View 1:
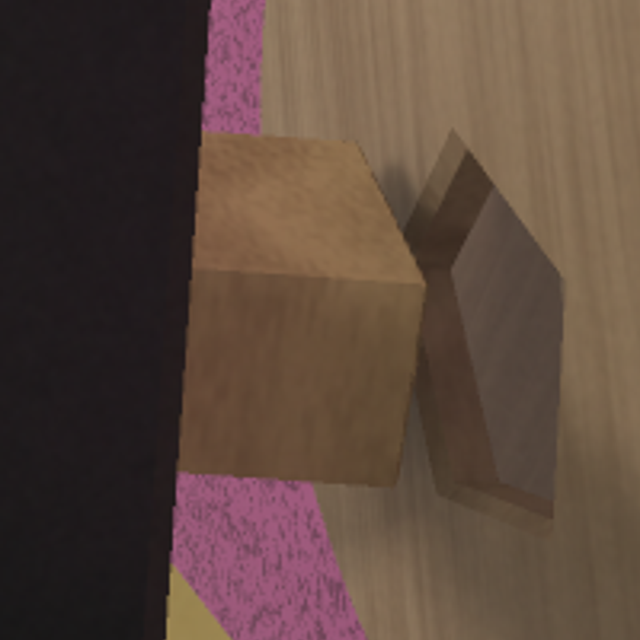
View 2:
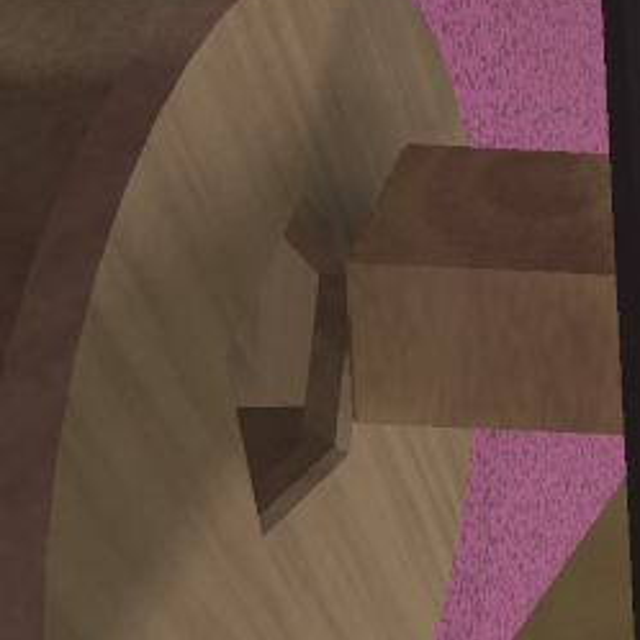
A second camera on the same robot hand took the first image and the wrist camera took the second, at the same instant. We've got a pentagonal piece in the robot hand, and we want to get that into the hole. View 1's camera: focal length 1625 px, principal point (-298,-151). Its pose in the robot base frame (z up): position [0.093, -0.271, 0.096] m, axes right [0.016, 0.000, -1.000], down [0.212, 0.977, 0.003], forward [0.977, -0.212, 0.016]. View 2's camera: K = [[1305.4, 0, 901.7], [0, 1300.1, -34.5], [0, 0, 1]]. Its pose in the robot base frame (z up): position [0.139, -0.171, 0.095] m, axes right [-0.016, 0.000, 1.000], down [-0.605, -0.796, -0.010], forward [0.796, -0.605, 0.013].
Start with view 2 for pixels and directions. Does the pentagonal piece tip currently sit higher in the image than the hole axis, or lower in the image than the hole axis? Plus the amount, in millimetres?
6 mm higher
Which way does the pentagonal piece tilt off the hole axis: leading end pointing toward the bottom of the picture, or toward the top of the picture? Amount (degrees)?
3° up
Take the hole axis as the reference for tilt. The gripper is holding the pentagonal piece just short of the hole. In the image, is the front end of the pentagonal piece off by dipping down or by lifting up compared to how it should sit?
up
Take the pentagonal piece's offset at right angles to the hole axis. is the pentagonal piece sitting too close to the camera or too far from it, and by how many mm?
too far from the camera, 6 mm
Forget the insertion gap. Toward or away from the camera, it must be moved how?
Toward the camera
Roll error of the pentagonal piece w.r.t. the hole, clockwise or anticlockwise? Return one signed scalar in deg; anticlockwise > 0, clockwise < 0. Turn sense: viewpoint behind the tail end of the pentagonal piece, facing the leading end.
-5
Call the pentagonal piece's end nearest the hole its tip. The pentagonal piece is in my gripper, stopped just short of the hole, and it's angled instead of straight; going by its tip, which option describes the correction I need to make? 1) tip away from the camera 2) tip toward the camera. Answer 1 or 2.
1
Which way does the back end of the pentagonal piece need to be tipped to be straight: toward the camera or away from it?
The back end needs to be tipped toward the camera.
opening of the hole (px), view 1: (472,337)
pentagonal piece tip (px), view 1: (359,316)
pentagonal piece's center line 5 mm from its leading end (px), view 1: (289,311)
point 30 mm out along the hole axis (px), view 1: (20,337)
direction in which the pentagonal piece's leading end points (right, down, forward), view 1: [1.00, 0.07, -0.01]
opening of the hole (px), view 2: (306,358)
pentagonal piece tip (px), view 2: (390,283)
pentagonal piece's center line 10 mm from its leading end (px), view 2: (505,289)
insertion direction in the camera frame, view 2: [-1.00, 0.01, -0.01]
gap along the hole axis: 4 mm
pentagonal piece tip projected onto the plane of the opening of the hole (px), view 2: (342,284)
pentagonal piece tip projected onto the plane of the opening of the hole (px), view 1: (419,316)
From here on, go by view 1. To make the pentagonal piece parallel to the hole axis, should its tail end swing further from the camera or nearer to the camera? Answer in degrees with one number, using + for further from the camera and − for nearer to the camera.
2
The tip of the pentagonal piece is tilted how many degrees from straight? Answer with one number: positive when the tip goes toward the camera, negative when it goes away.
-2°
